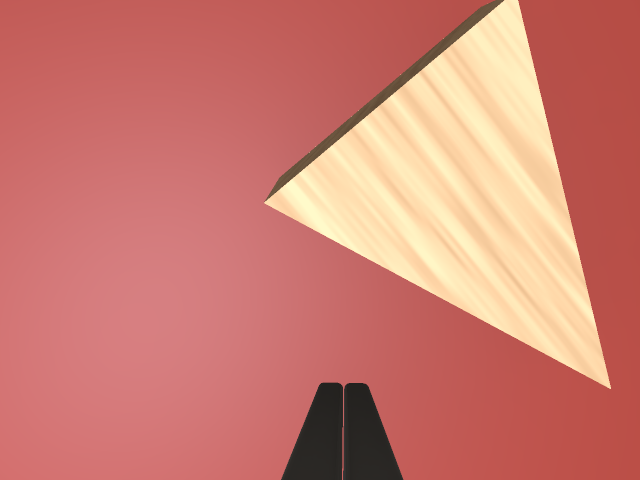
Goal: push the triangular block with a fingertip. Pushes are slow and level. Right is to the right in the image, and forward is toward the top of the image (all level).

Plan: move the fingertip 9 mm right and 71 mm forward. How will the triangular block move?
It slides, and turns clockwise by about 55° (seen from above).
